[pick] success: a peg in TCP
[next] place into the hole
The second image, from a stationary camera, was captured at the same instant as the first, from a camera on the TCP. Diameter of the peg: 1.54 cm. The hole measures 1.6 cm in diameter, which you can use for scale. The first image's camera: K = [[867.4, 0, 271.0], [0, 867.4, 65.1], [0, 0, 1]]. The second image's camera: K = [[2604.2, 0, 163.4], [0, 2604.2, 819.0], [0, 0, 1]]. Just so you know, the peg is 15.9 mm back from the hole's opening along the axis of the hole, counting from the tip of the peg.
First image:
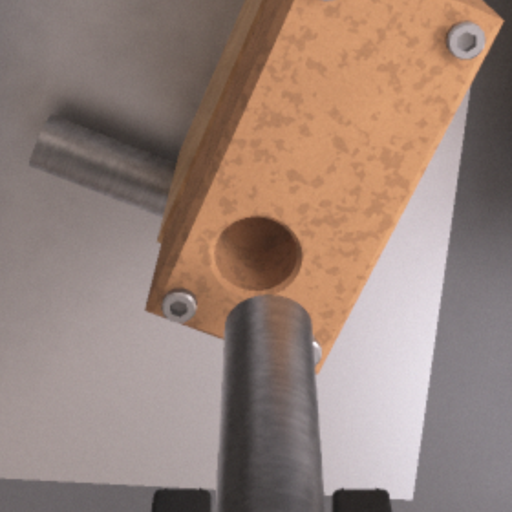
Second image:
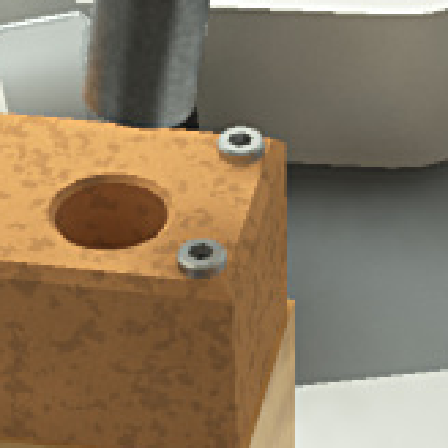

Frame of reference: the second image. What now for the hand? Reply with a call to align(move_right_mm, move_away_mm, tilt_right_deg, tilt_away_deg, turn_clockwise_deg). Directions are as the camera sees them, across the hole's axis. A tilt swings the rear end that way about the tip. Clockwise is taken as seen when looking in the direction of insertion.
align(-4.6, -3.2, -11, -2, 0)
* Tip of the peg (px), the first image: [268, 327]
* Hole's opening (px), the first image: [255, 256]
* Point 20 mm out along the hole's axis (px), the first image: [253, 316]
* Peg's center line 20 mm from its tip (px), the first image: [269, 422]
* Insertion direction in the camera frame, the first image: [0.00, -0.30, 0.96]
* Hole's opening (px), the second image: [110, 211]
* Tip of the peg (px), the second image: [137, 98]
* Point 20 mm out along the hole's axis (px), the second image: [102, 87]
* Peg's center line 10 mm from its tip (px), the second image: [147, 32]
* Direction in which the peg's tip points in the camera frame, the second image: [-0.14, 0.68, 0.72]
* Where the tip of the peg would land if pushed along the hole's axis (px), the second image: [142, 195]
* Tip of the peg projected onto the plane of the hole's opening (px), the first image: [268, 279]
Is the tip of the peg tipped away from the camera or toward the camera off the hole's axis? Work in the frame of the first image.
Toward
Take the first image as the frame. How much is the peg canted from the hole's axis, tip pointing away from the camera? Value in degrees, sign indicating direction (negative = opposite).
-11
